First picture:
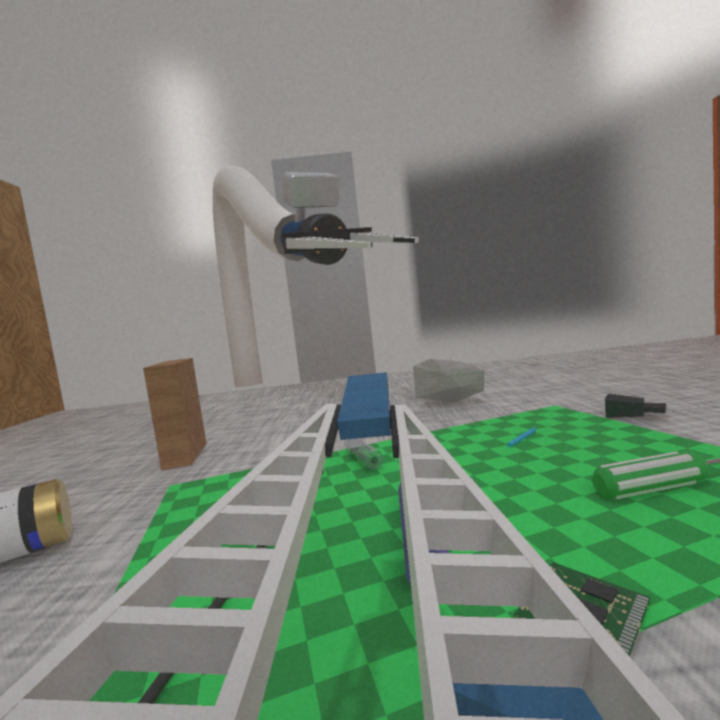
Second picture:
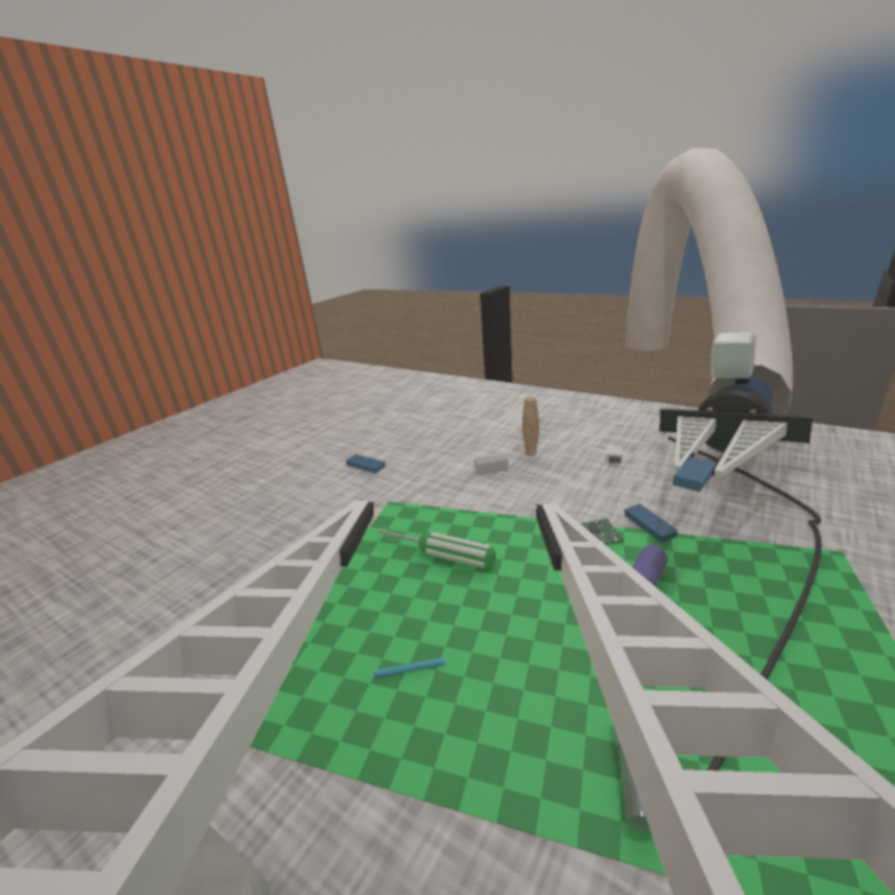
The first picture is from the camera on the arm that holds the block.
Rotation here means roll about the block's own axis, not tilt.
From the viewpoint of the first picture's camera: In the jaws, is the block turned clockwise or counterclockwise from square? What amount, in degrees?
counterclockwise, 7°
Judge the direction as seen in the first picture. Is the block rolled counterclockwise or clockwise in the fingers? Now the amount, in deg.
counterclockwise, 7°
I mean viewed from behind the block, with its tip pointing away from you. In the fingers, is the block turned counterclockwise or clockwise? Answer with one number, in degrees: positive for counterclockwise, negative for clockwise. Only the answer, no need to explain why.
7
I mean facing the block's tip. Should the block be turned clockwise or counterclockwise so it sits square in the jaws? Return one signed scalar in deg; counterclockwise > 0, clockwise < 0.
7
